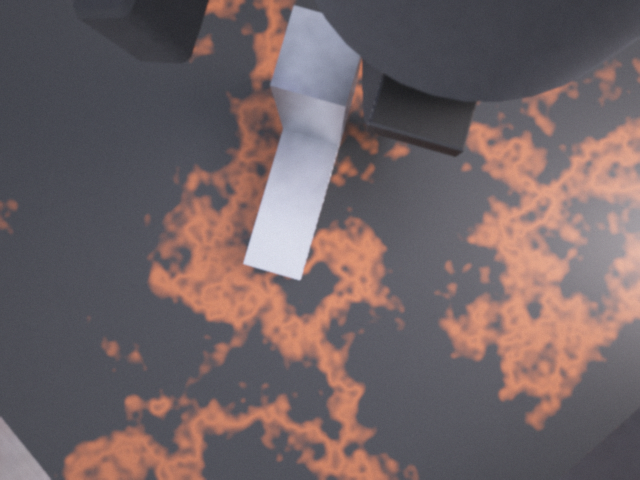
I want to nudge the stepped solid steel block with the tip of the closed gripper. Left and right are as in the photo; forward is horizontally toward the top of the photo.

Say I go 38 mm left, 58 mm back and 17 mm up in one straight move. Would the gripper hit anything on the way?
Yes.
